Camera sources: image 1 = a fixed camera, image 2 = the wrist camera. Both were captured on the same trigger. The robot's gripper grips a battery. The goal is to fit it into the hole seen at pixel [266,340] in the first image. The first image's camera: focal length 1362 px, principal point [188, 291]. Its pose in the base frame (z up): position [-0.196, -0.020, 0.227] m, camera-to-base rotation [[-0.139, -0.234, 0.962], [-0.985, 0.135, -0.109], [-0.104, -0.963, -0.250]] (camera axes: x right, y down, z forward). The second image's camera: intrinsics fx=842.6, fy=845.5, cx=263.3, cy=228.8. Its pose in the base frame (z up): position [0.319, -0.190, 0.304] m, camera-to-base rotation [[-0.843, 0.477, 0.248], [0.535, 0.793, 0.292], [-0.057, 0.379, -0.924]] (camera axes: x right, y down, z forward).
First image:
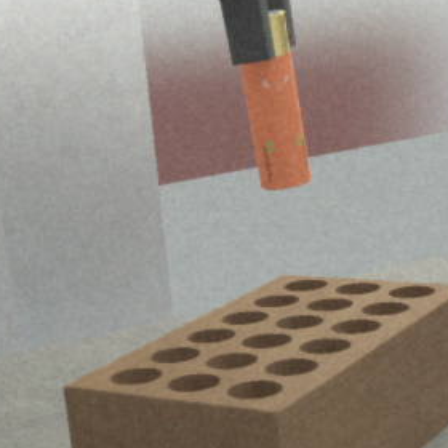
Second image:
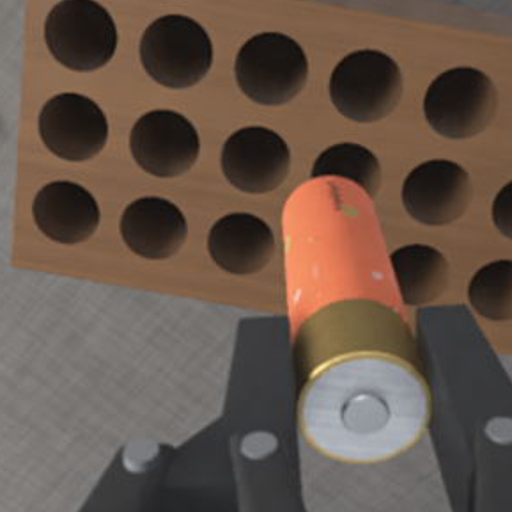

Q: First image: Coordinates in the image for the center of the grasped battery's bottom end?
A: [286, 183]
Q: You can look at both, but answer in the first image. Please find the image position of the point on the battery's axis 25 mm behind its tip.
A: [276, 125]
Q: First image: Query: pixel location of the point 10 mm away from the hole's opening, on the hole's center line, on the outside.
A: [264, 318]
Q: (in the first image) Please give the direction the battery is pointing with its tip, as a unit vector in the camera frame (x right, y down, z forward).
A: [0.18, 0.94, 0.28]
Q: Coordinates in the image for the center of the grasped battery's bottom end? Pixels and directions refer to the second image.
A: [328, 218]
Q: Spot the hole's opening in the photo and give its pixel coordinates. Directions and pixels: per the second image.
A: [346, 176]
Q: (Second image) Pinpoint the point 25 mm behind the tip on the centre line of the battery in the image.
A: [338, 270]
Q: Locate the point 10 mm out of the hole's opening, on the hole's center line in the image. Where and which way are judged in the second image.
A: [347, 187]
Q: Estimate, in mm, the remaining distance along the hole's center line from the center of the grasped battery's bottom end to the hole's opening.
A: 66.6 mm
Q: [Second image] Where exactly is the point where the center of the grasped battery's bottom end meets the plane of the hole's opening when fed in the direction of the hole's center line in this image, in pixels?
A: [325, 136]
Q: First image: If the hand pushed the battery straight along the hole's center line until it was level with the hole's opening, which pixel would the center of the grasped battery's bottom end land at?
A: [299, 336]
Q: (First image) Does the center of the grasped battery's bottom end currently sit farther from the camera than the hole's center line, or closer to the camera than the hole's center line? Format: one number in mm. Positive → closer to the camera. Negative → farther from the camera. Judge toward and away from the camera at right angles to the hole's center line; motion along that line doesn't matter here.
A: -1.6
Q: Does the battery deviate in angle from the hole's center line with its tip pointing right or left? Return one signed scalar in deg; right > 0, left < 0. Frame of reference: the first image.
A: 4.5
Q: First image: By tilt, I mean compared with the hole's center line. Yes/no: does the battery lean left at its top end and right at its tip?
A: yes
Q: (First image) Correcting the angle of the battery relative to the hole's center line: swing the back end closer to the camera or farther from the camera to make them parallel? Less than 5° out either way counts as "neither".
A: neither
